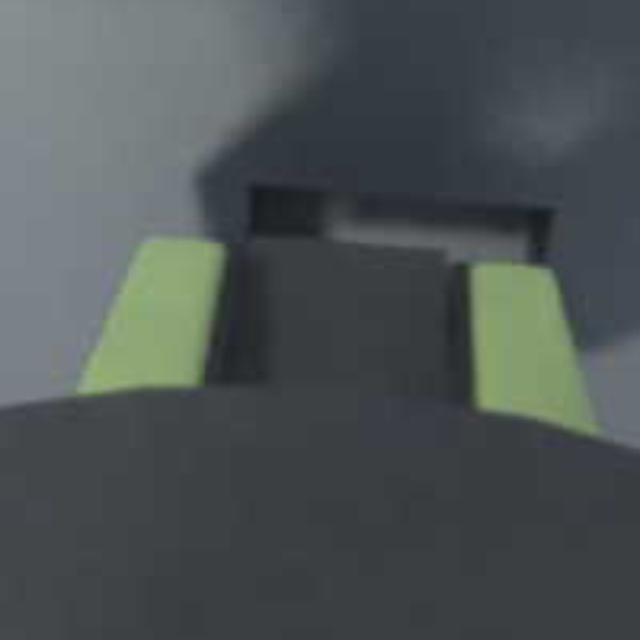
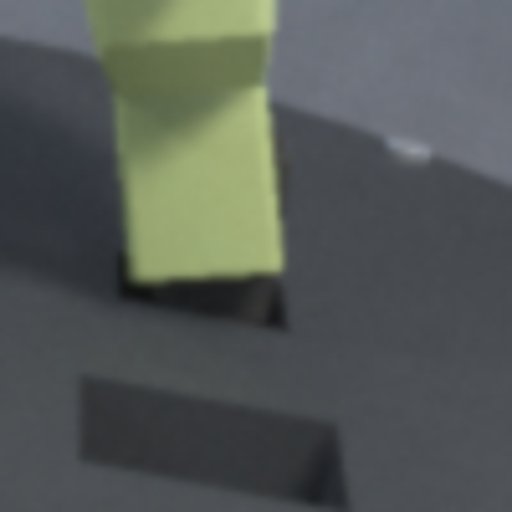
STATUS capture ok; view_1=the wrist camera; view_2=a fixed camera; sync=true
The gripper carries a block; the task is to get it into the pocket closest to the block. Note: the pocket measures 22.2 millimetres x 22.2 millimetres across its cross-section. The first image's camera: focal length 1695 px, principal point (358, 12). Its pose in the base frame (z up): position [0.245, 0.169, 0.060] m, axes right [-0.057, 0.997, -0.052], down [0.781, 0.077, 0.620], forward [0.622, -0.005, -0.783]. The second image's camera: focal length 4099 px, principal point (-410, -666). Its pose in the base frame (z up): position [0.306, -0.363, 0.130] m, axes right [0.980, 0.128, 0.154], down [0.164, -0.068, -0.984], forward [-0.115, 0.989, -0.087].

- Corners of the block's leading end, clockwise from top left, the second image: (154, 272), (258, 291), (261, 323), (155, 303)
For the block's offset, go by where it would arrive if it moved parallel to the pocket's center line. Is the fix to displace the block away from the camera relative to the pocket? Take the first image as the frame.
No
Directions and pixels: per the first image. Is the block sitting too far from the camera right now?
Yes
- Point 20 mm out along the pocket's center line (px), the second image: (226, 143)
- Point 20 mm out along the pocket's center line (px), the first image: (380, 523)
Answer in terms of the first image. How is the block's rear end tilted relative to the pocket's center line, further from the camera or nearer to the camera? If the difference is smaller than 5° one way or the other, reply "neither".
neither
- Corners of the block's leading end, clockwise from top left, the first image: (257, 234), (441, 248), (426, 370), (253, 357)
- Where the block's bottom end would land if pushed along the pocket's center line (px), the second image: (207, 299)
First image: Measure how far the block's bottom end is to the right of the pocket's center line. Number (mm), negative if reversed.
-4
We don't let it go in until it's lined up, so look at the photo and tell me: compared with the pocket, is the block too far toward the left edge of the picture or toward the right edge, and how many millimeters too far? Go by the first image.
Toward the left edge, 4 mm
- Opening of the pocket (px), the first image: (391, 299)
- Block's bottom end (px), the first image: (344, 304)
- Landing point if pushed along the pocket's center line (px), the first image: (344, 302)
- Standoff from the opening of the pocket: 0 mm
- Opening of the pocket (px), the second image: (201, 290)
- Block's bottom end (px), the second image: (207, 297)
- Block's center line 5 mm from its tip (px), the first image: (340, 355)
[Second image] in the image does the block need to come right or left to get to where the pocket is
left
